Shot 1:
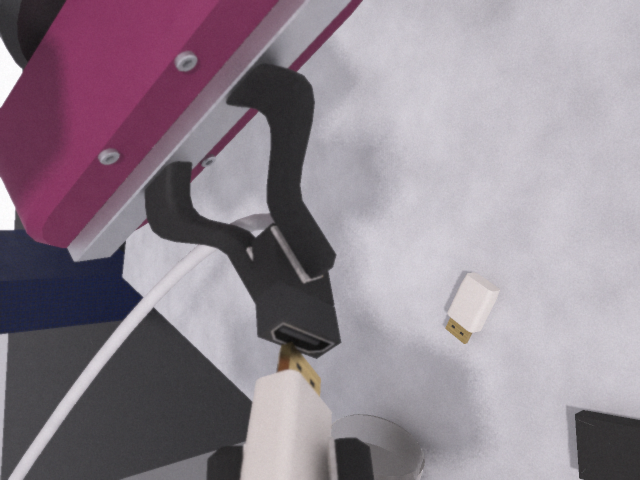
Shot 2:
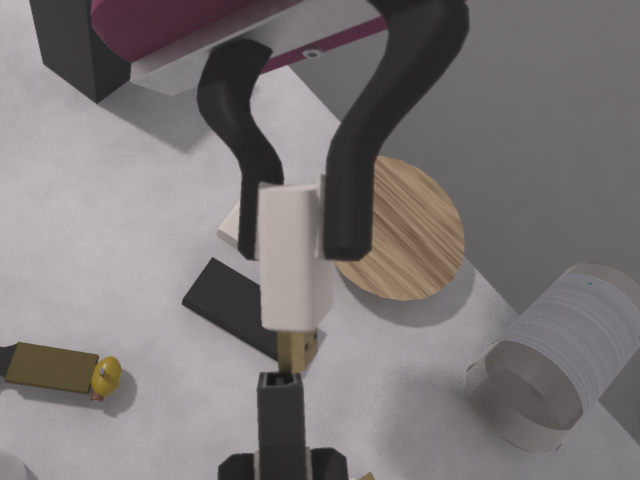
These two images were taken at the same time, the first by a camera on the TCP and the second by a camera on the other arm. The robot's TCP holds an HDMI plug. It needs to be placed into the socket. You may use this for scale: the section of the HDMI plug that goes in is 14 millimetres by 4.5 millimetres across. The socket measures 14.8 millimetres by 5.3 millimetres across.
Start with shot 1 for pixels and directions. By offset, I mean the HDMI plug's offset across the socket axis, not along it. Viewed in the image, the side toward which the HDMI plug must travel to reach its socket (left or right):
Right
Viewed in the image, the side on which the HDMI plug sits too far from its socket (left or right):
Left
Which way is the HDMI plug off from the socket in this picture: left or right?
left
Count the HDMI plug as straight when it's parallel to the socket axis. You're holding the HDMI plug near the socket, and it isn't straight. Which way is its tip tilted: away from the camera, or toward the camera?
away
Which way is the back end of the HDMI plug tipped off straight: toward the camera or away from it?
The back end is tipped toward the camera.
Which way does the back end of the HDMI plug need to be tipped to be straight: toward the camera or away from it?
The back end needs to be tipped away from the camera.
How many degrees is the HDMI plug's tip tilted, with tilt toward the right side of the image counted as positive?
10°
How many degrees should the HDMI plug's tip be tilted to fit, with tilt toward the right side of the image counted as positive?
-10°
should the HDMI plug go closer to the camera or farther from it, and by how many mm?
closer to the camera, 4.9 mm
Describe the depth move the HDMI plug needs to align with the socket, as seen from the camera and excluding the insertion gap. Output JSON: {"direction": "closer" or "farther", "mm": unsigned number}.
{"direction": "closer", "mm": 4.9}
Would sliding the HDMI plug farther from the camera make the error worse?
Yes
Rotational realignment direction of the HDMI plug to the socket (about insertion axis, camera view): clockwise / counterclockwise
counterclockwise
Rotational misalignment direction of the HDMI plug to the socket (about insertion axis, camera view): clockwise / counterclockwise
clockwise
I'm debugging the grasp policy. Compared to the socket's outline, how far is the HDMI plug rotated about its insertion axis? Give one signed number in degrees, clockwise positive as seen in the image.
20°
